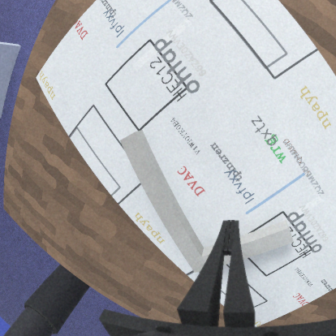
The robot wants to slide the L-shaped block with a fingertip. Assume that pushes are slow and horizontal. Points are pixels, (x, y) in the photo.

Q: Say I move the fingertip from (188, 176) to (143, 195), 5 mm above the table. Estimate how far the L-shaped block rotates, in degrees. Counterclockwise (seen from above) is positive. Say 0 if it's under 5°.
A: 20
